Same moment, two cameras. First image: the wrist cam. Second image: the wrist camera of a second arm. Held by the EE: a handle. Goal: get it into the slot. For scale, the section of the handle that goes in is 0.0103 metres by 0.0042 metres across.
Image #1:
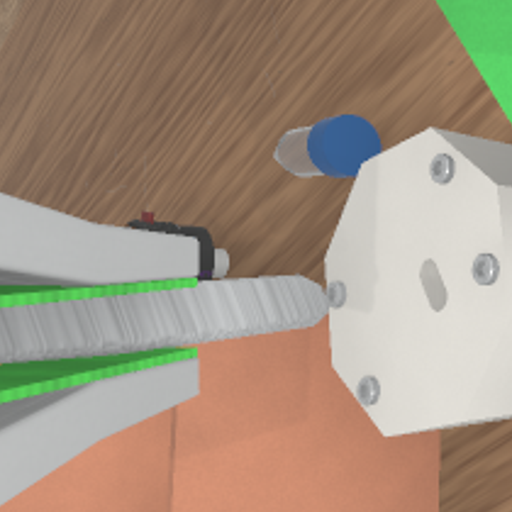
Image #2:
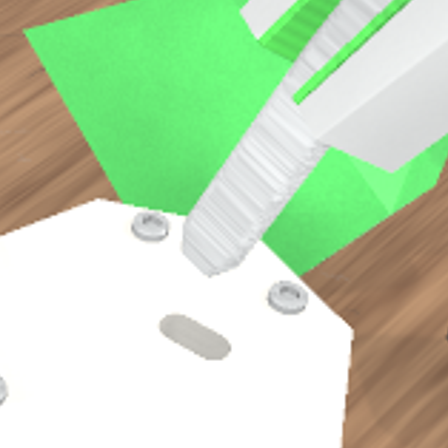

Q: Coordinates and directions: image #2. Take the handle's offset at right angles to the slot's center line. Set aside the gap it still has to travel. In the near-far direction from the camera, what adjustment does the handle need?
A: Move it farther from the camera.
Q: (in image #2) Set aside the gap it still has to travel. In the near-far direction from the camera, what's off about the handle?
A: It's too near the camera.
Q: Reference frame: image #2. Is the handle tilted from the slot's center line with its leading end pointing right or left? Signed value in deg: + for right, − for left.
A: -17.6
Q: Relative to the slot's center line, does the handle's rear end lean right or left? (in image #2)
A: Right
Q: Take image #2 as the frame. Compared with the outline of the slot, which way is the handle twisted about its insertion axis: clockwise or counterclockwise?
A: It's twisted clockwise.
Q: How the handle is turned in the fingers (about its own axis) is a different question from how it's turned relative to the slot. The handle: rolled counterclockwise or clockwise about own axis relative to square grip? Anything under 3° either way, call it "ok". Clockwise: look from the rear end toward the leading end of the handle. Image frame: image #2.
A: Counterclockwise
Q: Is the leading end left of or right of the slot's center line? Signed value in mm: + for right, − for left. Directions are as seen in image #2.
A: -2.2
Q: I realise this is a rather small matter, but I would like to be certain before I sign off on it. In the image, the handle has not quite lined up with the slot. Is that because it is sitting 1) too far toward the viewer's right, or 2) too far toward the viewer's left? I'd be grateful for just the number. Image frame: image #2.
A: 2
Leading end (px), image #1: (320, 298)
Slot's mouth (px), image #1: (433, 285)
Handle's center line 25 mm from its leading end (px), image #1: (201, 311)
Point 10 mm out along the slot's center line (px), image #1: (390, 284)
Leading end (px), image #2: (197, 262)
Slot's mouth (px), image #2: (194, 336)
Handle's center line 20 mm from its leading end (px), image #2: (269, 164)
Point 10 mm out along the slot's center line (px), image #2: (205, 294)
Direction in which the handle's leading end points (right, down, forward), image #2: [-0.31, 0.63, 0.71]
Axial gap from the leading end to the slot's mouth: 21.5 mm
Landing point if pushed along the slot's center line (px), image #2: (174, 357)
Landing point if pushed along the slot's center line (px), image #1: (418, 299)
